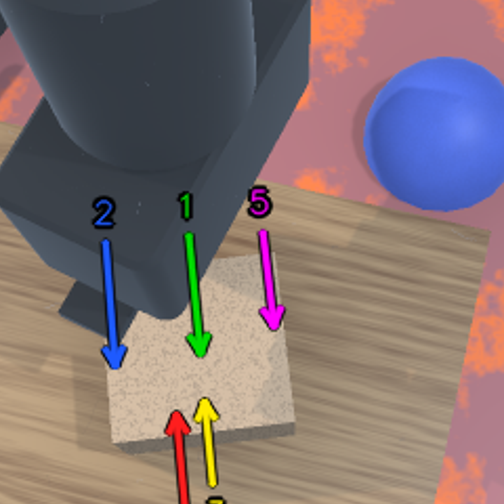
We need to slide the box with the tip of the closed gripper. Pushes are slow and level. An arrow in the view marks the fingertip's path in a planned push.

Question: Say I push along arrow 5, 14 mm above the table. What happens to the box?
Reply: It slides, and turns clockwise by about 35° (seen from above).
